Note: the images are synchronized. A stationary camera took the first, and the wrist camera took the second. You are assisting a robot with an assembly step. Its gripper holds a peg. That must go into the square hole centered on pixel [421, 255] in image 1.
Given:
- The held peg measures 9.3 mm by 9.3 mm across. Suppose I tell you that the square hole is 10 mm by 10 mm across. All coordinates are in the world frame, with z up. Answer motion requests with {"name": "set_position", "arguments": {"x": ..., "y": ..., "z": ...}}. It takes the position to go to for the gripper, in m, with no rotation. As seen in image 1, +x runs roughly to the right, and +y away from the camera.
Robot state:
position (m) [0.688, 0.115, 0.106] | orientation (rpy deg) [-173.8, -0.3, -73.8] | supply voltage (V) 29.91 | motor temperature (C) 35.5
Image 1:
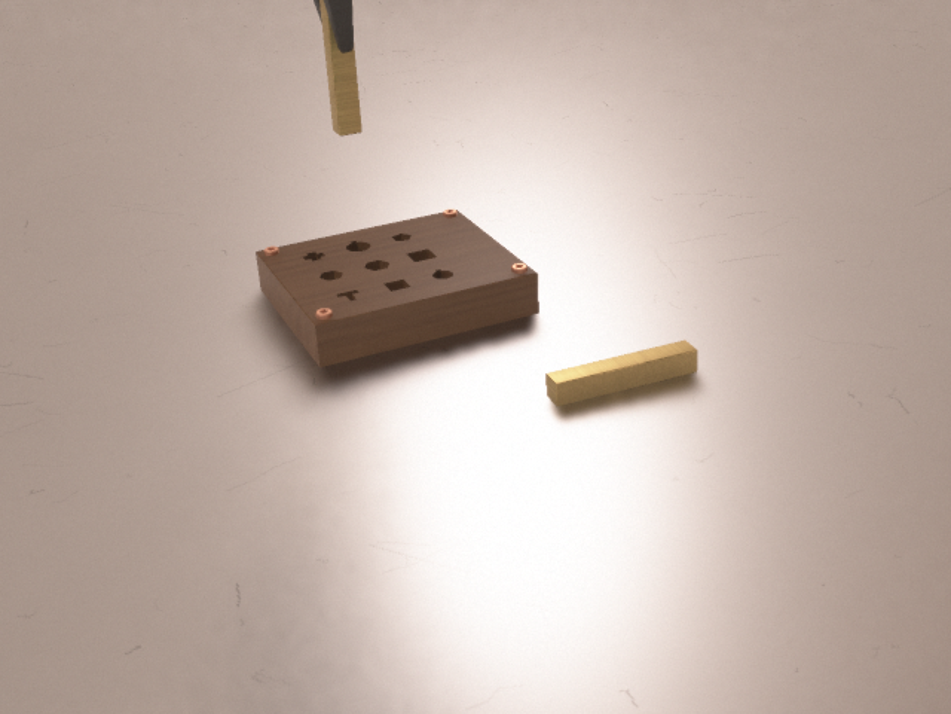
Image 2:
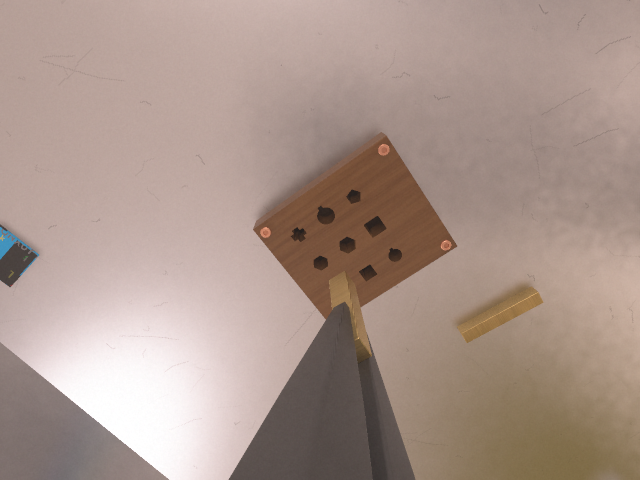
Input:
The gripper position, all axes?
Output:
[0.688, 0.115, 0.106]
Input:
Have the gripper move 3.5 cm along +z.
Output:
{"name": "set_position", "arguments": {"x": 0.688, "y": 0.115, "z": 0.141}}
